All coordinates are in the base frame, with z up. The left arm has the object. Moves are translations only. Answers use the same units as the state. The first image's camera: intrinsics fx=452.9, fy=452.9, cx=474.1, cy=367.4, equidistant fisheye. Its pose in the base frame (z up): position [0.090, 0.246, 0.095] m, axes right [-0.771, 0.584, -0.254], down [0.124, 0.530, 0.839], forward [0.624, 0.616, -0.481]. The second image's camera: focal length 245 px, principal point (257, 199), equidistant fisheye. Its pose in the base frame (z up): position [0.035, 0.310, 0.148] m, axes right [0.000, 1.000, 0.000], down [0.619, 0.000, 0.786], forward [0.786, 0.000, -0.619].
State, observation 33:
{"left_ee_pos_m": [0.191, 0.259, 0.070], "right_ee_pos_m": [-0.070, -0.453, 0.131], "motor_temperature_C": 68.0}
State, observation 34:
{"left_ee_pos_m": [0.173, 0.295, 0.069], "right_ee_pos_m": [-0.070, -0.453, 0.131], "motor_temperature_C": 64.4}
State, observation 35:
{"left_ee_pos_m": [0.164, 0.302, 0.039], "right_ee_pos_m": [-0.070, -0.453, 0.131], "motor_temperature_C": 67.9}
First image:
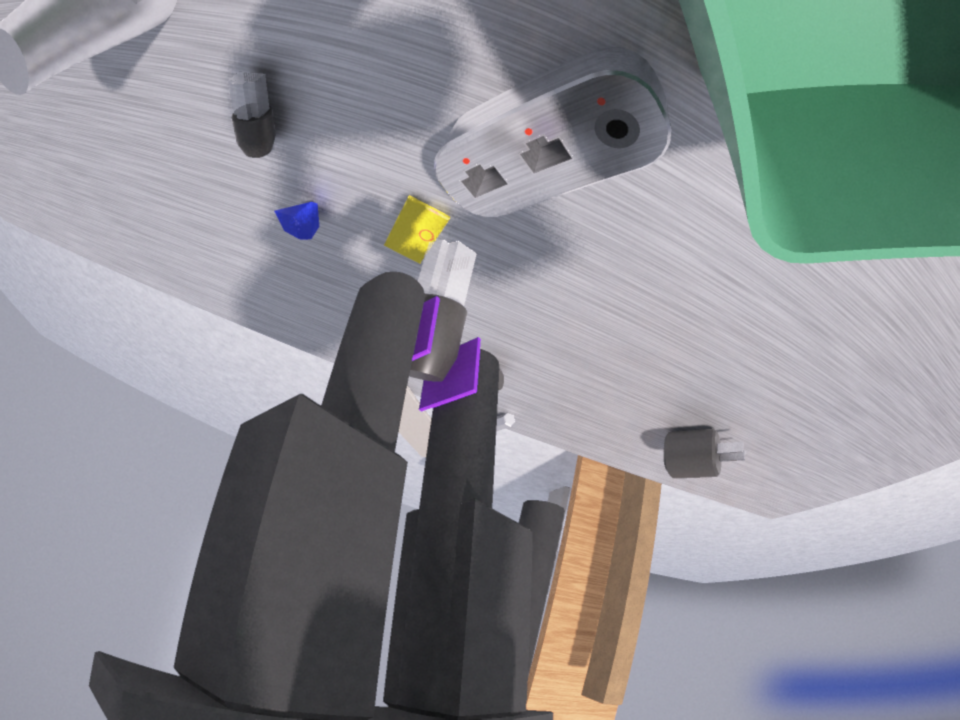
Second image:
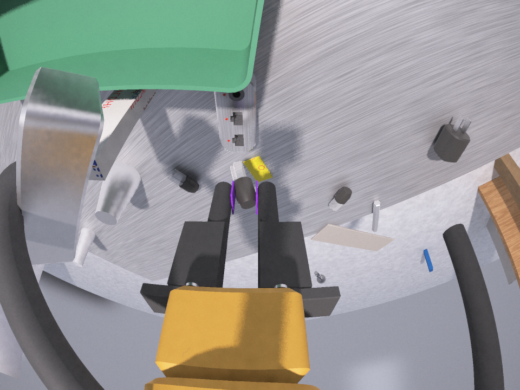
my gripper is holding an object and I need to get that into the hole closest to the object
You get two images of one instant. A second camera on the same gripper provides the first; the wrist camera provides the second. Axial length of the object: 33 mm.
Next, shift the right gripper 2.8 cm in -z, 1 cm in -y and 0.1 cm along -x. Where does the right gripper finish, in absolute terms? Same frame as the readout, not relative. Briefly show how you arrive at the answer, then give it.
Now at [-0.070, -0.453, 0.131]
Move by [-0.001, -0.010, -0.028]
x: -0.070 - 0.001 = -0.071
y: -0.453 - 0.010 = -0.463
z: 0.131 - 0.028 = 0.103
So: [-0.071, -0.463, 0.103]

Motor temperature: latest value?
67.9 C

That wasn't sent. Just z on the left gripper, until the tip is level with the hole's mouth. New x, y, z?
[0.164, 0.302, 0.011]
